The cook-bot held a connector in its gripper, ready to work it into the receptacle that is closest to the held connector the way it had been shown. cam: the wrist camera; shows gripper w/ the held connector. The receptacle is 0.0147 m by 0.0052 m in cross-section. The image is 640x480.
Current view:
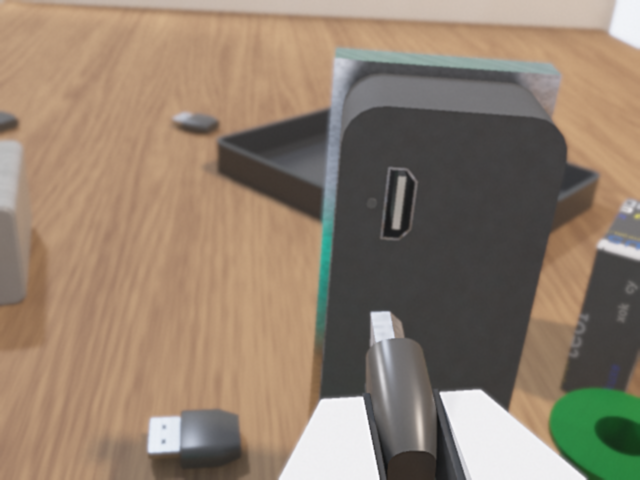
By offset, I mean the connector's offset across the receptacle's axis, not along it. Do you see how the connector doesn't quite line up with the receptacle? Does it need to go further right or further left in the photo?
It needs to go further right.
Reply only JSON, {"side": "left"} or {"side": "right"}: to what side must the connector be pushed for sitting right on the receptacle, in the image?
{"side": "right"}
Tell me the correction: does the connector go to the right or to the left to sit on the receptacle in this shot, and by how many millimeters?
To the right, 5 millimeters
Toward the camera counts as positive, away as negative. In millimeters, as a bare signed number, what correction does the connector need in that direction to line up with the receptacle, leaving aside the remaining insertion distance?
6
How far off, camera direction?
6 mm too far from the camera.
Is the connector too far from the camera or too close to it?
Too far from the camera, by 6 mm.
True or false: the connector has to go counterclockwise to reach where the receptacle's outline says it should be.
False.
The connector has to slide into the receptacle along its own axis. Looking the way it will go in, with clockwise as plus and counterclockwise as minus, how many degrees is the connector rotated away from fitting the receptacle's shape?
-5.1°
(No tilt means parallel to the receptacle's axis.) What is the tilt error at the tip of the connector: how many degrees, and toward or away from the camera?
7.8° toward the camera
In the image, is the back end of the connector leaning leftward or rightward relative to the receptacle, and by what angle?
Rightward, 3.9°
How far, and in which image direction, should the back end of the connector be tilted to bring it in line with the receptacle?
3.9° to the left
